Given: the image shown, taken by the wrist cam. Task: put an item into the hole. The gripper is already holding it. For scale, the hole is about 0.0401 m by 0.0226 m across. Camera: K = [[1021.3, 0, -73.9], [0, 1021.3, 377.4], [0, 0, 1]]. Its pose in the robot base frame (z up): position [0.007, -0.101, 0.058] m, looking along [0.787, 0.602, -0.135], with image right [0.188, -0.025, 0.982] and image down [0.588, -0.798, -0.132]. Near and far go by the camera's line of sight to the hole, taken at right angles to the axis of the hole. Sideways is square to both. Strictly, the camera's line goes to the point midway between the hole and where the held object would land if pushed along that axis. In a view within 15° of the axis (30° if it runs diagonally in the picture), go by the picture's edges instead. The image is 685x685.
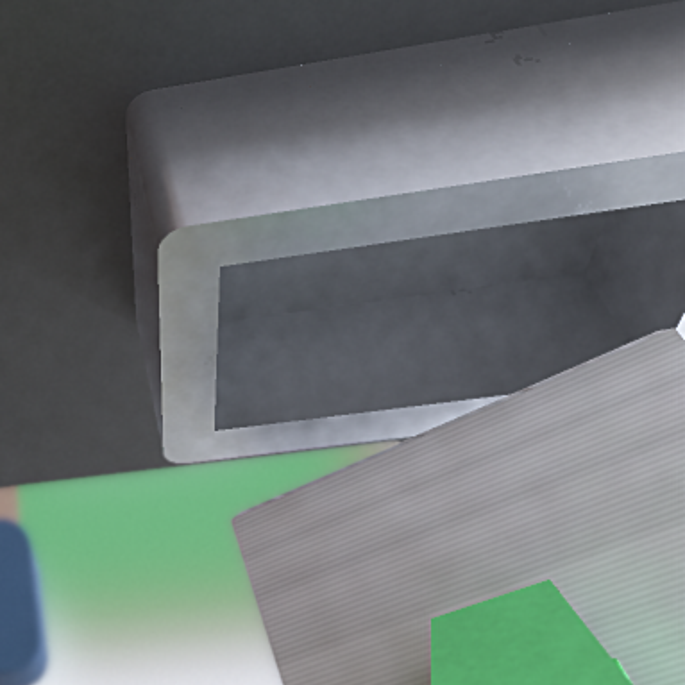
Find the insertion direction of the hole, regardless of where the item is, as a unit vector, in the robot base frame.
[0.07, 1.00, 0.00]

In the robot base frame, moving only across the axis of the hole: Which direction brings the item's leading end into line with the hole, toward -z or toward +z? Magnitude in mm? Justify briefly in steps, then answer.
Move to the right ≈ 4.1 mm, along [-0.40, 0.03, 0.92]
Move further from the camera ≈ -12.8 mm, along [0.92, -0.06, 0.40]
z: 4.1 × 0.92 + -12.8 × 0.4 = -1.3 mm
Answer: 1.3 mm -z

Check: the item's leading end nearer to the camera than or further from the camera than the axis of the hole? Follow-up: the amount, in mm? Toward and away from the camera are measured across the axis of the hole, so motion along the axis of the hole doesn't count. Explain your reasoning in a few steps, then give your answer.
Leading end at (462, 474), hole at (448, 325)
Gap along the axis ≈ 6.9 mm
Pushed straight in, it lands at (437, 416)
Its miss has a component of 81.4 px further from the camera
Scale that way ≈ 6.35 px/mm
Offset = 81.4 / 6.35 = 12.8 mm
Answer: 12.8 mm further

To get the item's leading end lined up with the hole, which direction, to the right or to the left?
Right

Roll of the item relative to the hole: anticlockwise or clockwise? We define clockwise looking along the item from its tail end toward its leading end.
Anticlockwise

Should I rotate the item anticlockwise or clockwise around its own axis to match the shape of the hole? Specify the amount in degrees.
28 deg clockwise

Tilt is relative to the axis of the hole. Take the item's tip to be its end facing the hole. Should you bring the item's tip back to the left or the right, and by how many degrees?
The right, 3°

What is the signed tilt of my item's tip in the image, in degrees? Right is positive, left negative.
-3°

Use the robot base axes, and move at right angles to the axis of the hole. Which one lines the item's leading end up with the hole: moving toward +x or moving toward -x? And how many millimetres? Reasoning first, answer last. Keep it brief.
Move to the right ≈ 4.1 mm, along [-0.40, 0.03, 0.92]
Move further from the camera ≈ -12.8 mm, along [0.92, -0.06, 0.40]
x: 4.1 × -0.4 + -12.8 × 0.92 = -13.4 mm
Answer: 13.4 mm -x

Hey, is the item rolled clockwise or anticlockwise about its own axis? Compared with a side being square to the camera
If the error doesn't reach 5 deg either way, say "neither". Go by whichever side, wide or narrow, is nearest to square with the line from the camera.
neither

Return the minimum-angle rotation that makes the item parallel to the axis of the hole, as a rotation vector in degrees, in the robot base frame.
[3, 0, 0]
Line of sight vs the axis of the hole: 52 deg
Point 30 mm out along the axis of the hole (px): (599, 640)
